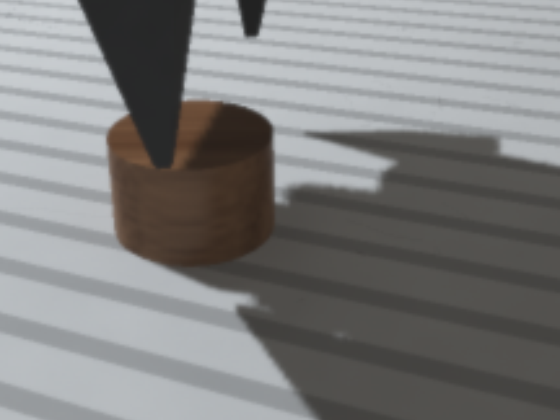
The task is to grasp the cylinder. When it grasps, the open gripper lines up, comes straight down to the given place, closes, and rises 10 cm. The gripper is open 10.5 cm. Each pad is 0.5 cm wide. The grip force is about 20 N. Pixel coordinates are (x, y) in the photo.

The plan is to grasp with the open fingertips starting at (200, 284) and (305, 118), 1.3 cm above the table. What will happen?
It slips out as the fingers close.
